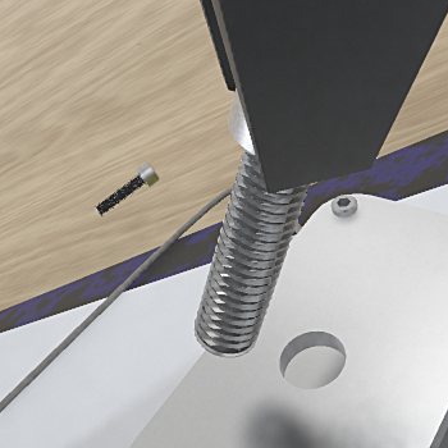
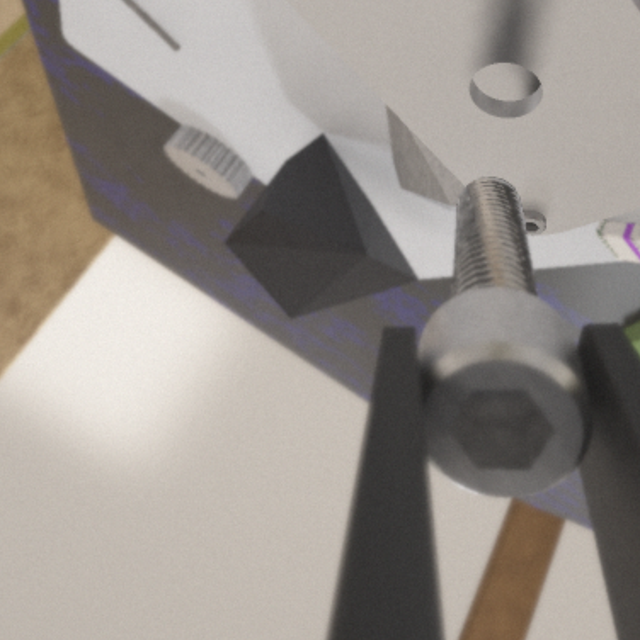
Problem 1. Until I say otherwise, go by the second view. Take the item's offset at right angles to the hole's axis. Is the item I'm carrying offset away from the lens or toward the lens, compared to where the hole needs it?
It's offset away from the lens.
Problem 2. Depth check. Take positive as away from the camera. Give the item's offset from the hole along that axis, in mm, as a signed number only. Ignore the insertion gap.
+12
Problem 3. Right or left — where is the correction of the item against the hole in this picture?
Right
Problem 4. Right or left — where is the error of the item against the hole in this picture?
Left
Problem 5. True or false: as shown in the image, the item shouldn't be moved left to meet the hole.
True
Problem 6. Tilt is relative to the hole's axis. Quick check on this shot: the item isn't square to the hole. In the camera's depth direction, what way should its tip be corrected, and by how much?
Toward the camera, 26.9°
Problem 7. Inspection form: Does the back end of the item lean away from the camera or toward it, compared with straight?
The back end leans 26.9° toward the camera.
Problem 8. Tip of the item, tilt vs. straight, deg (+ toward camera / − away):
-26.9°
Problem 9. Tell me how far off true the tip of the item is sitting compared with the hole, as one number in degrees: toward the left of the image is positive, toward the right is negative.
3.6°
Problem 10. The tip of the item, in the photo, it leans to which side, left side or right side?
left
